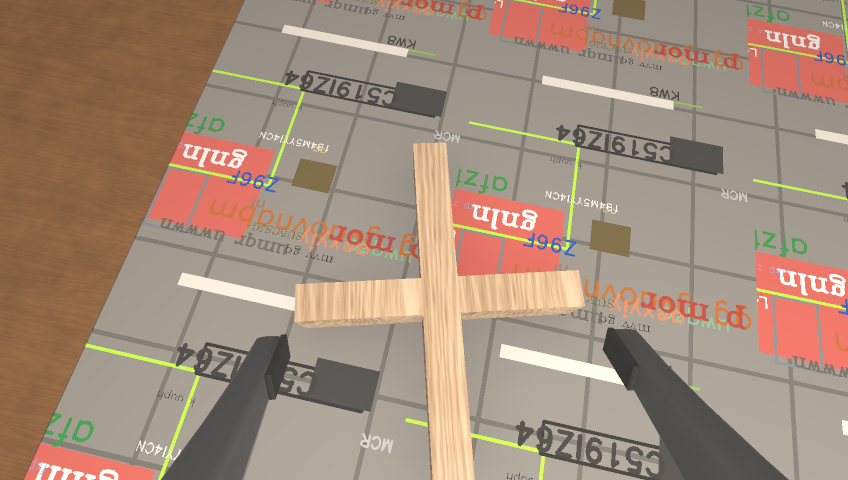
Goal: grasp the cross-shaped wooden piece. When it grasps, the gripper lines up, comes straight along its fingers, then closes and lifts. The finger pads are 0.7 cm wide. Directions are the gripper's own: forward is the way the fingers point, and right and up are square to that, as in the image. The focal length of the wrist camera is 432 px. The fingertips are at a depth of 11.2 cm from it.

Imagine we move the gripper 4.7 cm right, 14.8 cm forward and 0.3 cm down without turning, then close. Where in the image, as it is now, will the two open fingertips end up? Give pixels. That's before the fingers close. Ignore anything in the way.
(436, 175) and (578, 174)

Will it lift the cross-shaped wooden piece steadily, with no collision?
No
